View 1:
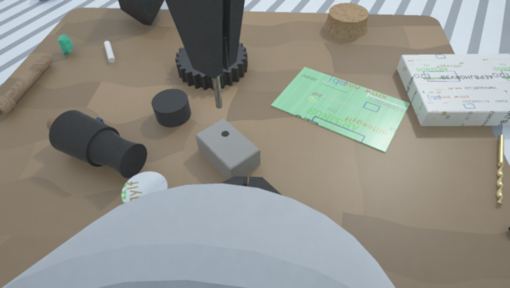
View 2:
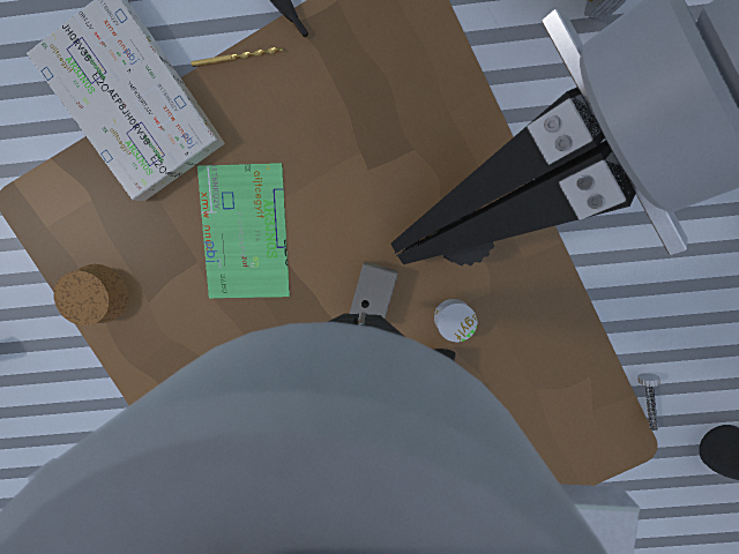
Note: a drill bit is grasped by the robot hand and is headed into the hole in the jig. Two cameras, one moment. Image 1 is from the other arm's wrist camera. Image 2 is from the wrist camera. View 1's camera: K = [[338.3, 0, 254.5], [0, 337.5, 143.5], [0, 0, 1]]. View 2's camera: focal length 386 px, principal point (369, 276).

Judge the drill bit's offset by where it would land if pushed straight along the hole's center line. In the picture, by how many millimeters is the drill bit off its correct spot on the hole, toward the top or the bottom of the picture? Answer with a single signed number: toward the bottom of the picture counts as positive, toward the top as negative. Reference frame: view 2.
+1.6 mm
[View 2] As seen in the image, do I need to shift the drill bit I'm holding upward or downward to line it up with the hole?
upward
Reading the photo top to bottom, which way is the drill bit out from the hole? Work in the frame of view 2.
Toward the bottom
